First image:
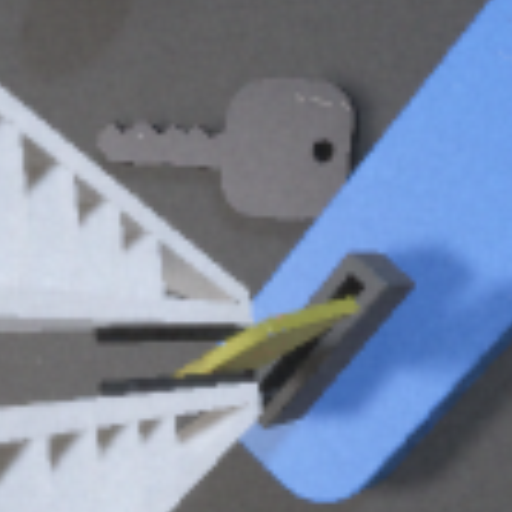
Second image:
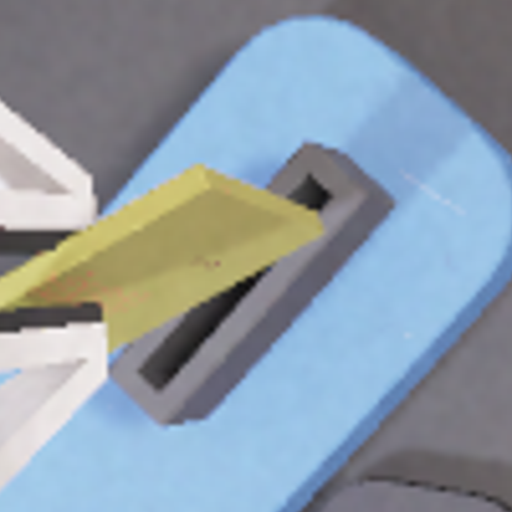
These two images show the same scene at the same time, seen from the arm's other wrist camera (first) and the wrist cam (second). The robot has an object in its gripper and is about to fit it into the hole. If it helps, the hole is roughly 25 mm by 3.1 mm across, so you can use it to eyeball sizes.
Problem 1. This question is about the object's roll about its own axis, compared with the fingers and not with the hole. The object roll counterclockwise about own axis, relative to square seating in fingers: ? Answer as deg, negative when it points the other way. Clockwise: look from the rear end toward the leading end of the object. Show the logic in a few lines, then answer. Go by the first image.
Across its leading end, its midline runs from (285, 337) to (292, 349)
Square in the fingers, that would run from (287, 336) to (289, 350)
So it's rolled about 23° counterclockwise
Final answer: 23
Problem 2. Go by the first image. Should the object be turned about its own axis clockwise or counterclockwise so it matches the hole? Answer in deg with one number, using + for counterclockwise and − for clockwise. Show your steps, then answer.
Across its leading end, its midline runs from (285, 337) to (292, 349)
Matched to the hole, that would run from (283, 338) to (293, 348)
So it's rolled about 19° clockwise
Final answer: 19
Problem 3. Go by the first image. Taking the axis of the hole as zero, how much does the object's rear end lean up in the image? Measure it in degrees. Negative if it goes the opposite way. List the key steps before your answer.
Leading end at (288, 343)
30 mm back along its center line: (198, 370)
If it were straight, that would be at (192, 355)
The difference has a component of 15.5 px down in the image
At about 8.01 px/mm, that's 15.5 / 8.01 = 1.9 mm
Its rear end leans asin(1.9 / 30) = 4° that way, so its leading end points up in the image
Final answer: -4
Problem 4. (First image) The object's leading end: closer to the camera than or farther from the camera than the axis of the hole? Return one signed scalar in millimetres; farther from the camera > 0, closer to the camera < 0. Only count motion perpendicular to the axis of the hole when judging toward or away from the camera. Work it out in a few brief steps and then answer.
The first image: leading end at (288, 343), hole at (306, 342)
The second image: leading end at (207, 286), hole at (233, 285)
Let g be the gap along the axis, d the offset away from the first image's camera, and s the offset downward in the first image
s ≈ -0.2 mm
In the first image it looks 2.5 mm out along the axis: 0.39 g + 0.92 d = 2.5
In the second image it looks 2.3 mm out along the axis: 0.29 g - 0.94 d + 0.16 s = 2.3
Solving: g = 7.1 mm, d = -0.3 mm
Final answer: -0.3
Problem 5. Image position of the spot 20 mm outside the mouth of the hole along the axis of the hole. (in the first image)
(249, 349)
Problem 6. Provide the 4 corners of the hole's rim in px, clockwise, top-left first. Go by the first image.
(350, 273), (365, 286), (264, 408), (250, 394)
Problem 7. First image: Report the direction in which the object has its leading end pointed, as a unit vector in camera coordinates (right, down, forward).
[0.48, -0.14, 0.86]
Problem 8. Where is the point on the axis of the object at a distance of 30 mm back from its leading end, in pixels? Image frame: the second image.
(78, 255)
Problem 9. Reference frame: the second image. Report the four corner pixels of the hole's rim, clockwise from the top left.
(308, 174), (332, 196), (158, 393), (136, 370)
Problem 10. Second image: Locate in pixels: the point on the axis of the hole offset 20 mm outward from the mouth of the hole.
(163, 281)
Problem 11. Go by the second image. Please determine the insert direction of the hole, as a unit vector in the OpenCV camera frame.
[0.45, 0.01, 0.90]
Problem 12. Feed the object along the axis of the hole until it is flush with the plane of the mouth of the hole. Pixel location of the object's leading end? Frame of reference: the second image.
(230, 287)
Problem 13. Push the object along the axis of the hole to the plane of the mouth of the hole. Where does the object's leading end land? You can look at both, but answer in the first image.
(307, 340)
